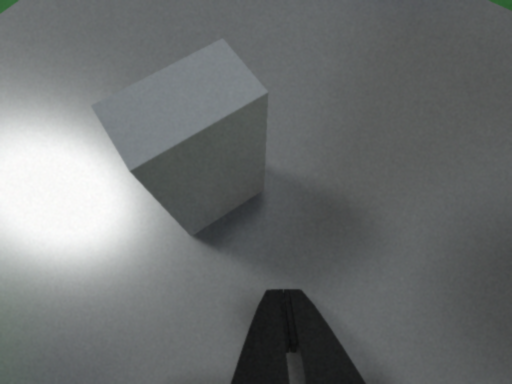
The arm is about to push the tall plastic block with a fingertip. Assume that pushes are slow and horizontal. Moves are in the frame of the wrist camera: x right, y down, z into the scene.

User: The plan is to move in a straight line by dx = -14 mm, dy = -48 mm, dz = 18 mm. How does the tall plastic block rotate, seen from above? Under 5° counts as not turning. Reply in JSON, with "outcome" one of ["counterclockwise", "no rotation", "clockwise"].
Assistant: {"outcome": "counterclockwise"}

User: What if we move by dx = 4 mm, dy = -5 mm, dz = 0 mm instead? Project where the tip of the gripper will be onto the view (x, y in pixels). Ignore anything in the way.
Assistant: (293, 279)

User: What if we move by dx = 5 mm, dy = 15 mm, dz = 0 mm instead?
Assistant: (296, 329)
